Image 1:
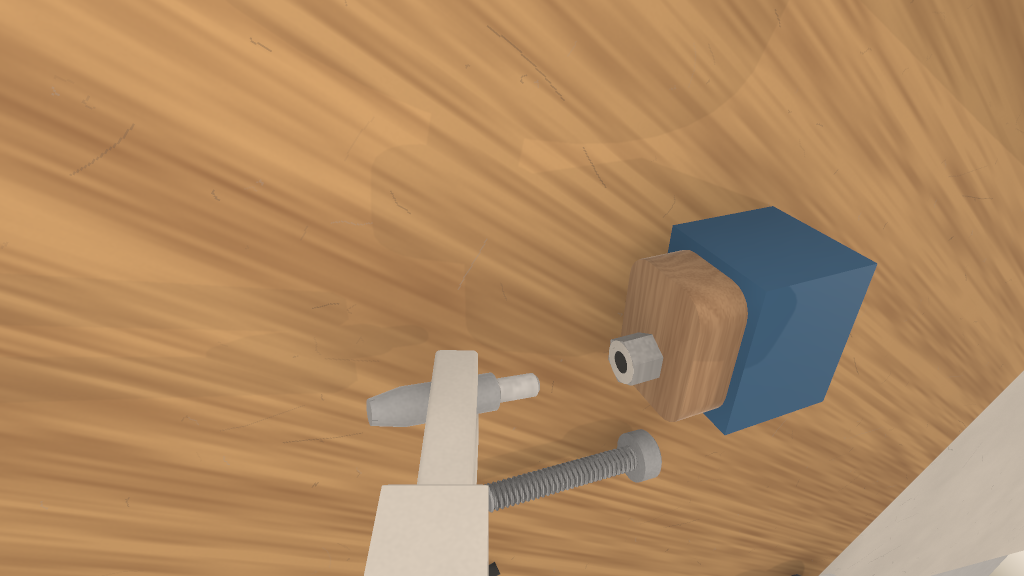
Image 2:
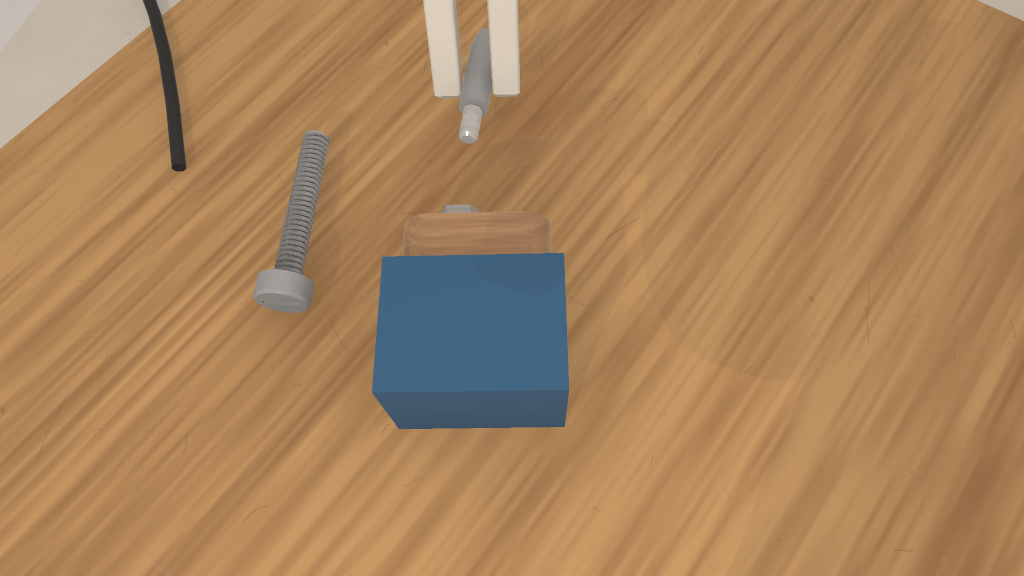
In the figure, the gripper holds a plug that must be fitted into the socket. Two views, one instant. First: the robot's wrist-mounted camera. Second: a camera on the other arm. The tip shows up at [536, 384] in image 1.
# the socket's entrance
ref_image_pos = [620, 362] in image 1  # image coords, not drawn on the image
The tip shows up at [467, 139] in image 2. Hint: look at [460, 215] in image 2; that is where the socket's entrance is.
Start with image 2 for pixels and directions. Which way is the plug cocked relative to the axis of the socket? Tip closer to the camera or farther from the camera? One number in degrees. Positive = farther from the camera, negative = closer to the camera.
1
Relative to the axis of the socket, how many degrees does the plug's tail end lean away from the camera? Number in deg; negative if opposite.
-1
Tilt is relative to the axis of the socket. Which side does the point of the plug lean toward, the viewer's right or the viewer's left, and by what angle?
The viewer's left, 7°
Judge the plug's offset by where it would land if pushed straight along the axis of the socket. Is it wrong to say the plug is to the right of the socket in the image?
No
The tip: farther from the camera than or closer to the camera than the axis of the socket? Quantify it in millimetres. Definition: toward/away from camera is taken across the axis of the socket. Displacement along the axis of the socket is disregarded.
Closer, 1 mm
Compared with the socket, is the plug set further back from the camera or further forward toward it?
Further forward
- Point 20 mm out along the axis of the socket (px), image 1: [548, 382]
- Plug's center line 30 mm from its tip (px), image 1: [410, 405]
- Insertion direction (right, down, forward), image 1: [0.92, -0.19, 0.34]
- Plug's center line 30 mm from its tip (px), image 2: [482, 57]
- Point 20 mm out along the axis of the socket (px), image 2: [462, 153]
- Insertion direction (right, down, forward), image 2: [0.00, 0.91, -0.41]
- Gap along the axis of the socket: 24 mm
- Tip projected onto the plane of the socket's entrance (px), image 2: [466, 212]
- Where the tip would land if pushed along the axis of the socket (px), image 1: [624, 360]
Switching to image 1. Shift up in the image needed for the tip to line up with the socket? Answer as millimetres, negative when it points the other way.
0
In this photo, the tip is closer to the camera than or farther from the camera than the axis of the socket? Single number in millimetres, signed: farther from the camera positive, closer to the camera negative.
-2
